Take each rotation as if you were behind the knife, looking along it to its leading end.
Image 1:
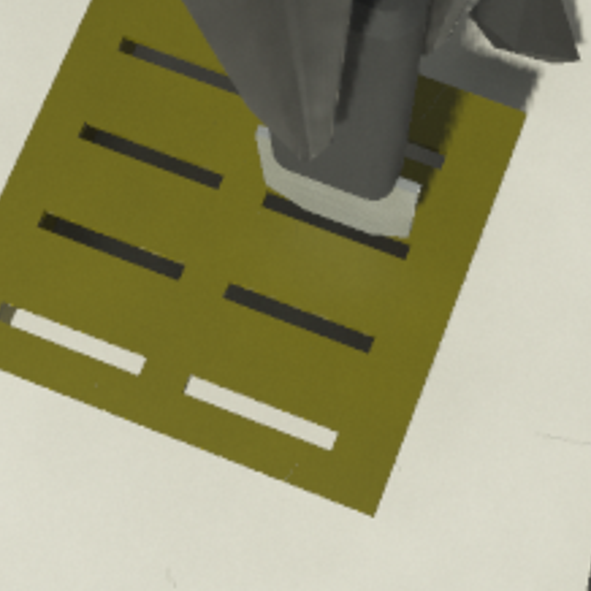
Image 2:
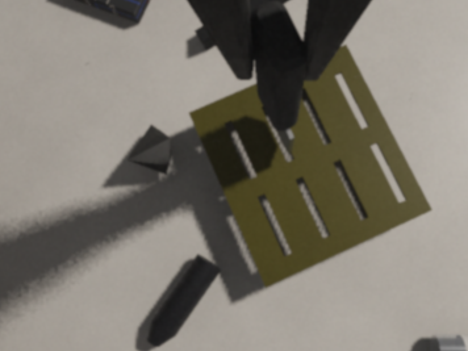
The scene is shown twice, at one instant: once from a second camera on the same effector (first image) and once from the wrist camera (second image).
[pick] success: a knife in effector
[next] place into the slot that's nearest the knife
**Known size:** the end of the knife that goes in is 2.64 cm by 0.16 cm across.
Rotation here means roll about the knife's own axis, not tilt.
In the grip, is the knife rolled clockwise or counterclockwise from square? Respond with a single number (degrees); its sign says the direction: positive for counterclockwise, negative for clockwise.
25

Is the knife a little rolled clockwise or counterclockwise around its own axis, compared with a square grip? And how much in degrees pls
Counterclockwise, 25°
